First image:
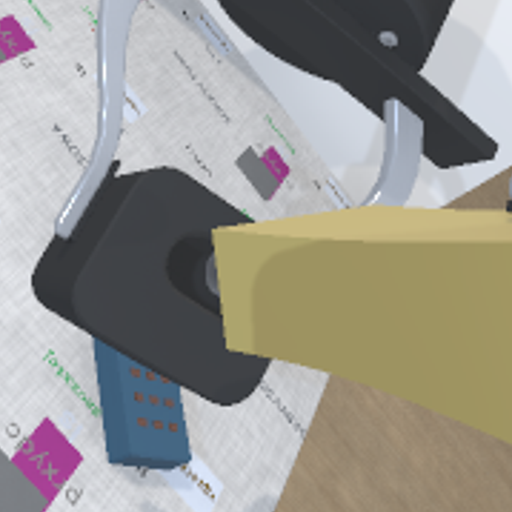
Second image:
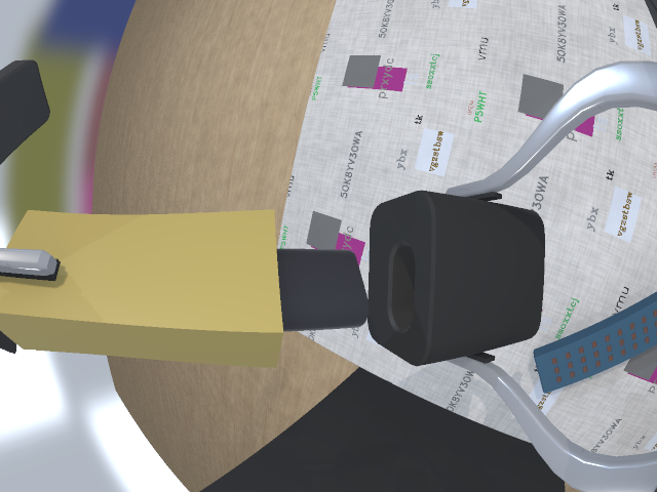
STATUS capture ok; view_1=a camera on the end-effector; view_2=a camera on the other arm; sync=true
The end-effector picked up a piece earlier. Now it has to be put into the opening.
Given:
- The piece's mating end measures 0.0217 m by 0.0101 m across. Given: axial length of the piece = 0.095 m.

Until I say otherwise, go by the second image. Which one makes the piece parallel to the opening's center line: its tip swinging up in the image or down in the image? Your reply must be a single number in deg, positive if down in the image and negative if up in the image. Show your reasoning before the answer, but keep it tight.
Tip at (355, 286)
50 mm back along its center line: (153, 286)
If it were straight, that would be at (153, 284)
The difference has a component of 2.1 px down in the image
At about 4.26 px/mm, that's 2.1 / 4.26 = 0.5 mm
Its tail end leans asin(0.5 / 50) = 1° that way, so its tip points up in the image
So: 1
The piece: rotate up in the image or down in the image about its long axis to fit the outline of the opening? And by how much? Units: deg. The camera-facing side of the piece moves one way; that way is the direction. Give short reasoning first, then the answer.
Across its tip, its midline runs from (347, 256) to (365, 322)
Matched to the opening, that would run from (356, 246) to (355, 325)
So it's rolled about 40° up in the image
So: 40 deg down
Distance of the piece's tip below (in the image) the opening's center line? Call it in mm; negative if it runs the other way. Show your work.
Tip at (355, 286), opening at (400, 287)
Gap along the axis ≈ 15.0 mm
Pushed straight in, it lands at (406, 285)
Its miss has a component of 1.5 px up in the image
Scale that way ≈ 3.56 px/mm
Offset = 1.5 / 3.56 = 0.4 mm
So: -0.4
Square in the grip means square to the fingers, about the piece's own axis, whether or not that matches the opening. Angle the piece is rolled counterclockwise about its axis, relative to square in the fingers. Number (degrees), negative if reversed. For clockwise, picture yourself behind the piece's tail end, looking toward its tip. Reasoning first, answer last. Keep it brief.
Across its tip, its midline runs from (347, 256) to (365, 322)
Square in the fingers, that would run from (349, 252) to (362, 325)
So it's rolled about 10° counterclockwise
So: 10
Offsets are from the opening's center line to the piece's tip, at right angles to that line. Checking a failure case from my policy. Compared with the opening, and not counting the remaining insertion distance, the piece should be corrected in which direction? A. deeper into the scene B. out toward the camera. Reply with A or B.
A
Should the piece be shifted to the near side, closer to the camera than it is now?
No
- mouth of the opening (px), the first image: (218, 280)
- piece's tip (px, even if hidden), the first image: (253, 267)
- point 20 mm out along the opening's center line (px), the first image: (259, 286)
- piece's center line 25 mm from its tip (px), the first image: (316, 275)
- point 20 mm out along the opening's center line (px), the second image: (333, 288)
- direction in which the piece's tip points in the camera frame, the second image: [0.95, 0.02, 0.30]
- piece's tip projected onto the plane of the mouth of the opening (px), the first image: (223, 263)
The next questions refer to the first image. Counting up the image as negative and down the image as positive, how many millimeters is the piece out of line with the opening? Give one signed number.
-3.6 mm
